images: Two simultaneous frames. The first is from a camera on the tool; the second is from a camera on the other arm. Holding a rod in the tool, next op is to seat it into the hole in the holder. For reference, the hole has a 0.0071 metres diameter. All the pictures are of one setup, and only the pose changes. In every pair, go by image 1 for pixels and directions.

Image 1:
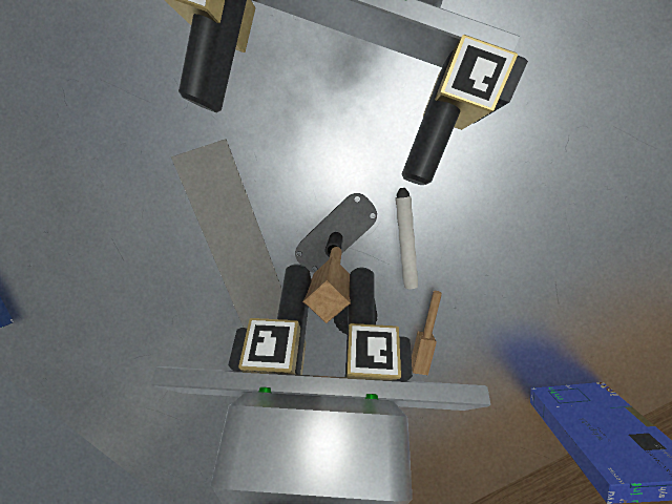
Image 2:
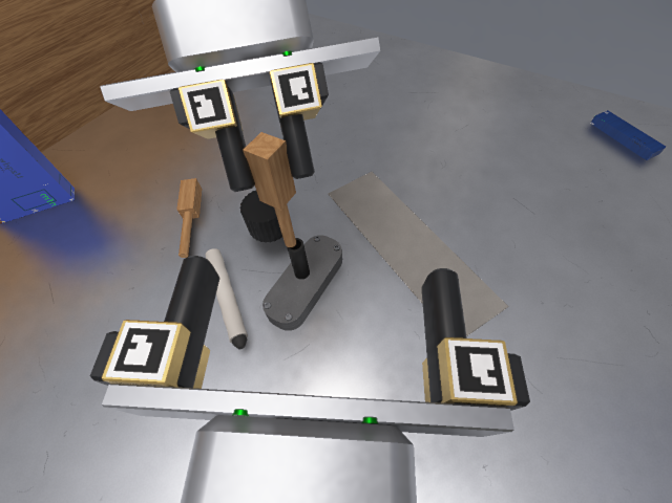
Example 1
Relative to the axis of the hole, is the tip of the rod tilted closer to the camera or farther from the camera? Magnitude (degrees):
0 degrees
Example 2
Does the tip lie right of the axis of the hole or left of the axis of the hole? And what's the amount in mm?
2.2 mm right
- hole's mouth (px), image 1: (333, 250)
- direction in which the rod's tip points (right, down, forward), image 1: [0.04, -0.27, 0.96]

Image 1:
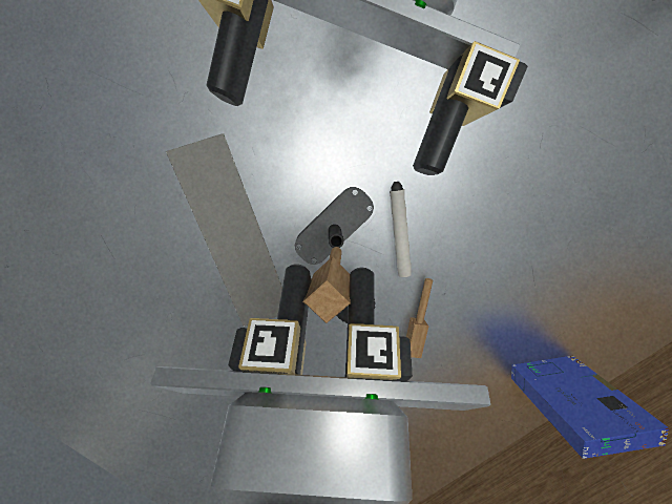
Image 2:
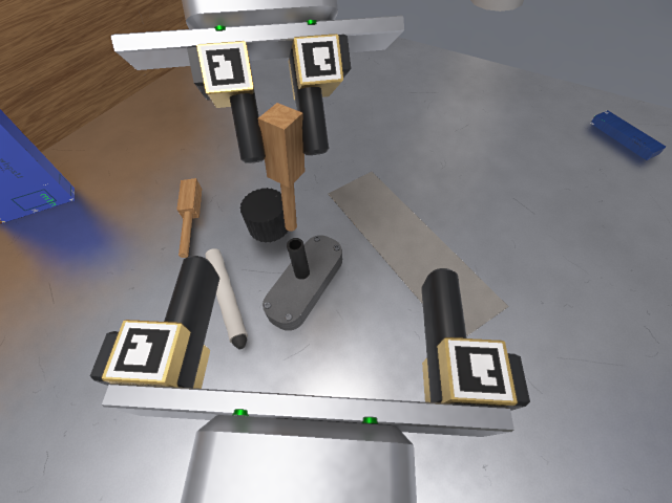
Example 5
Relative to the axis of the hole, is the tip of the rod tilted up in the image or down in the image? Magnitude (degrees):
0 degrees
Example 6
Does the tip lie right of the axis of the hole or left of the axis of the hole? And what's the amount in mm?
0.4 mm left
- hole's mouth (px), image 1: (336, 241)
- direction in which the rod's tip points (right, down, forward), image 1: [0.04, -0.27, 0.96]
